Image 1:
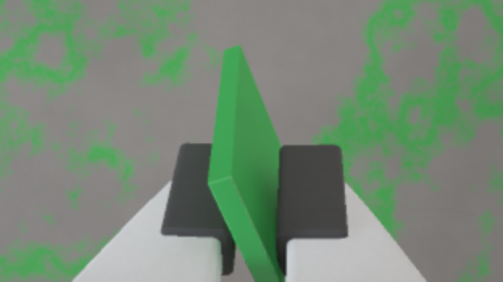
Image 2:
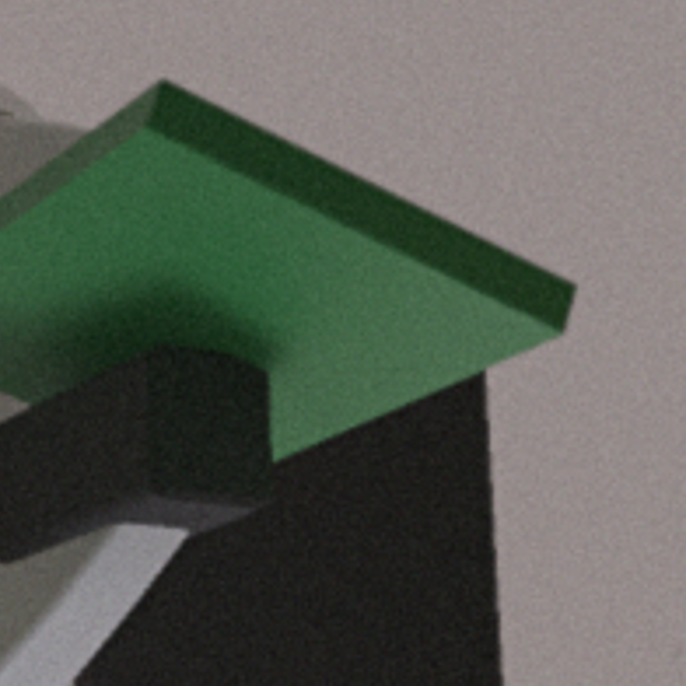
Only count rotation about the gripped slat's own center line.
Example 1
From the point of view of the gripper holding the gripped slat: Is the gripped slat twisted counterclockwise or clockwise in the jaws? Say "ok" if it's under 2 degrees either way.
counterclockwise
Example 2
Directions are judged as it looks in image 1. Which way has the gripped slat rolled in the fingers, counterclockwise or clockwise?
counterclockwise
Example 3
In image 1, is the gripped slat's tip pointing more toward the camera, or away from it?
away
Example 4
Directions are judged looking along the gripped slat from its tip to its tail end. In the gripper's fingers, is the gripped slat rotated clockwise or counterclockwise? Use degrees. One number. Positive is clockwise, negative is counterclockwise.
19
